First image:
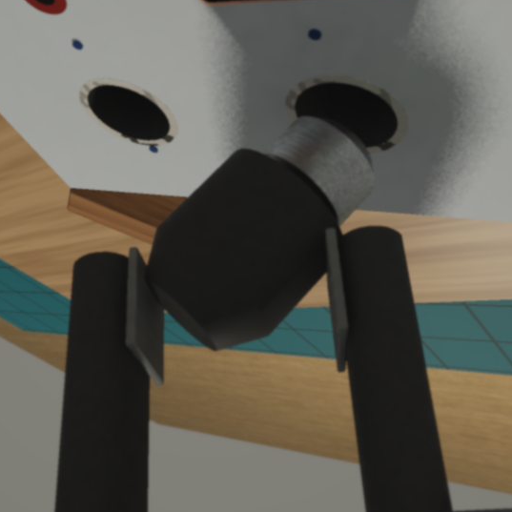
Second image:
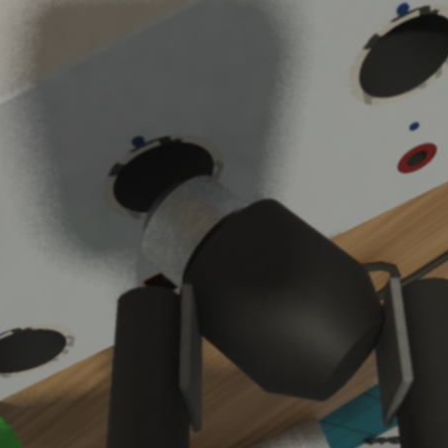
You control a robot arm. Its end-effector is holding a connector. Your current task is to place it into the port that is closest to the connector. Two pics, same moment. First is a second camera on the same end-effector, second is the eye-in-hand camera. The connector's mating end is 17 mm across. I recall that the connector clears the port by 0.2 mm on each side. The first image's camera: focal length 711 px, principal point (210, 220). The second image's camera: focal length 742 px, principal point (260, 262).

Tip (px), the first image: (342, 146)
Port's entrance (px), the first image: (345, 116)
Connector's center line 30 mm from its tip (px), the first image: (217, 275)
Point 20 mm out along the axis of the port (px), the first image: (315, 217)
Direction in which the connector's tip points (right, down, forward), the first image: [0.68, -0.68, 0.26]
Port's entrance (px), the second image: (164, 178)
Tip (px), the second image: (170, 211)
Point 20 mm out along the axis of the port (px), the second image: (205, 276)
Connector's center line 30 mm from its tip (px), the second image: (310, 324)
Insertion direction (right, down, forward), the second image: [-0.37, -0.80, 0.47]
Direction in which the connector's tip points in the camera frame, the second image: [-0.73, -0.58, 0.35]
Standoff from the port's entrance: 6.3 mm
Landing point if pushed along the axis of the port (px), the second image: (158, 182)
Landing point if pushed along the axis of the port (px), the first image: (351, 116)

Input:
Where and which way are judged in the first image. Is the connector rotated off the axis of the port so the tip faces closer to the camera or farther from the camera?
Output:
Closer

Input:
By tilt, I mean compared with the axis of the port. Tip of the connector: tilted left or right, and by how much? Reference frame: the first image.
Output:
Right by 24.8°

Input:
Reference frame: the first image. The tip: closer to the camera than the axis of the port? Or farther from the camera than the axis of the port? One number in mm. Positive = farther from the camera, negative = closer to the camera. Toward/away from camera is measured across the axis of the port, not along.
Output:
-0.6

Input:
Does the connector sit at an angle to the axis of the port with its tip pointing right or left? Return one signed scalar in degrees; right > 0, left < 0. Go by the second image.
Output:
-25.0

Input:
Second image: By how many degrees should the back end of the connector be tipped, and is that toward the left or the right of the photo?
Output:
25.0°, toward the left.
